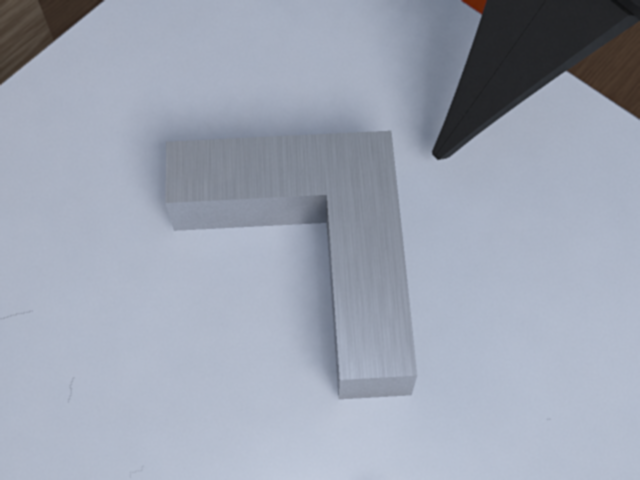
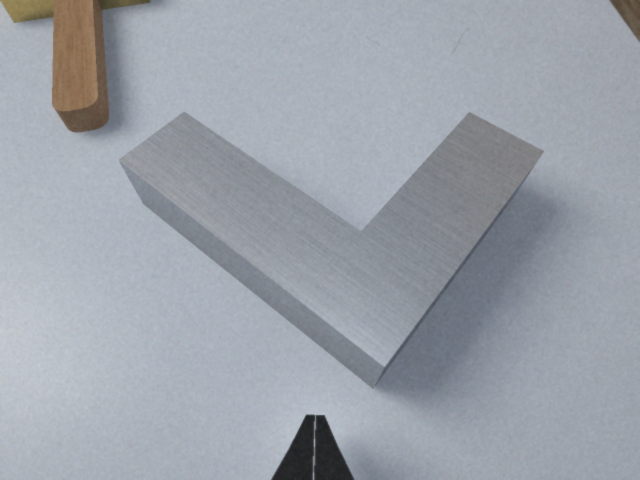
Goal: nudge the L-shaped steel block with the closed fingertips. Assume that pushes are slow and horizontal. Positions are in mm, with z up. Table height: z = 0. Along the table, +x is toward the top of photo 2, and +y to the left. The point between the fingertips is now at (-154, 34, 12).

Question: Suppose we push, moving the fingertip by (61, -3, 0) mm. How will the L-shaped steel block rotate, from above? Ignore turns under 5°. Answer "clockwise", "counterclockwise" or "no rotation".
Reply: no rotation

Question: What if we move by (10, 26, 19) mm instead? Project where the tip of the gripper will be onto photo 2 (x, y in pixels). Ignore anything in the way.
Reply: (208, 371)
